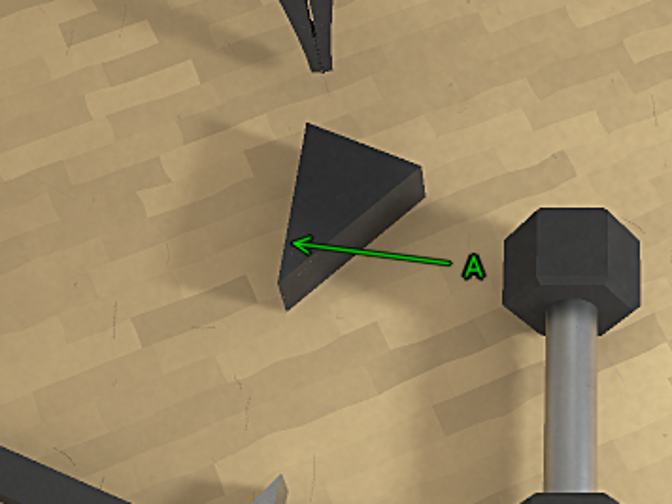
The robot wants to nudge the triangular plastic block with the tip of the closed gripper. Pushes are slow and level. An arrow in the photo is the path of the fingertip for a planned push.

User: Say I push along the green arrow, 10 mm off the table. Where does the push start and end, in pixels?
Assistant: From (449, 263) to (294, 243)

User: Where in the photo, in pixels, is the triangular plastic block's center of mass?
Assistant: (339, 204)

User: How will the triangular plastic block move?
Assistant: It slides, and turns clockwise by about 35° (seen from above).
